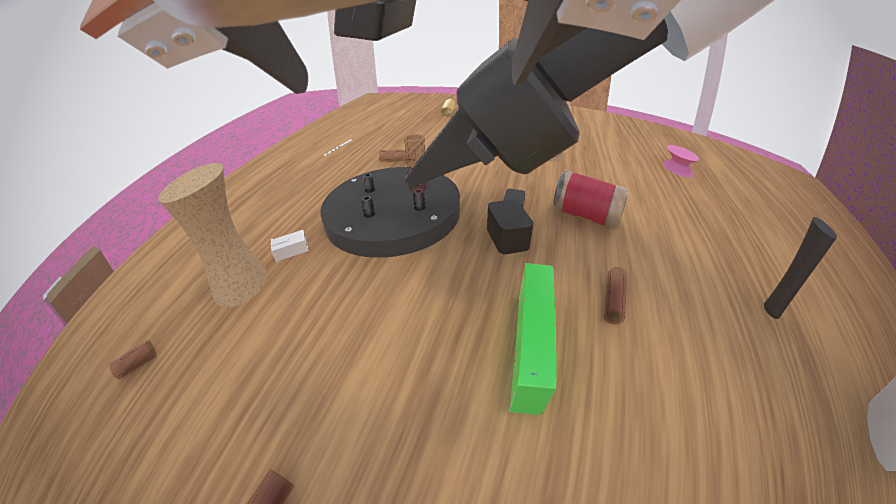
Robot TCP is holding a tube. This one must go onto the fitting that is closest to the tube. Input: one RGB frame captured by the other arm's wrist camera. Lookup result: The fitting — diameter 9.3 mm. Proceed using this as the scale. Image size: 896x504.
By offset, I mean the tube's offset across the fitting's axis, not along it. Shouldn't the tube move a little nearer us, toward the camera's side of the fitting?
No
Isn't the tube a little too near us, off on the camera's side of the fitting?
Yes
